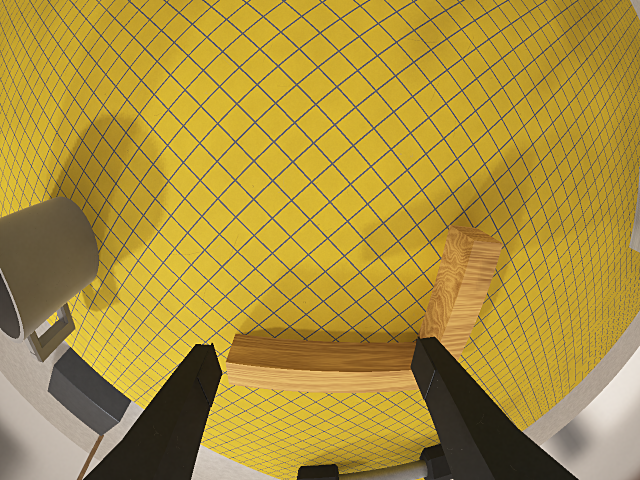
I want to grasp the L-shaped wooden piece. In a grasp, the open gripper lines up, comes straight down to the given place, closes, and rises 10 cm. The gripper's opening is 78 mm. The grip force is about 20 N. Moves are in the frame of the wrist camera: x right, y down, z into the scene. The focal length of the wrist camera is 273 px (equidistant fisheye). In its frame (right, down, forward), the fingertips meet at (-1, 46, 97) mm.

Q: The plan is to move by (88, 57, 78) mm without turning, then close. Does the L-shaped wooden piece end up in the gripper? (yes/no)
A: no
